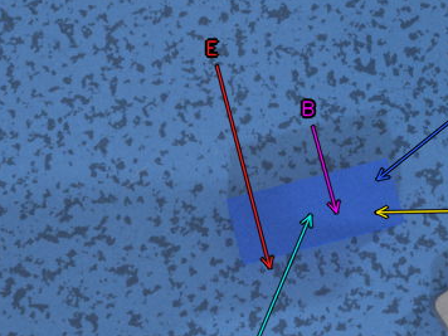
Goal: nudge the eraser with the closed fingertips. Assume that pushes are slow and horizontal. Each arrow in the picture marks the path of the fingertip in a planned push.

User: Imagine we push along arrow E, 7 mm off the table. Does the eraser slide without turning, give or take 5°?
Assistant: No
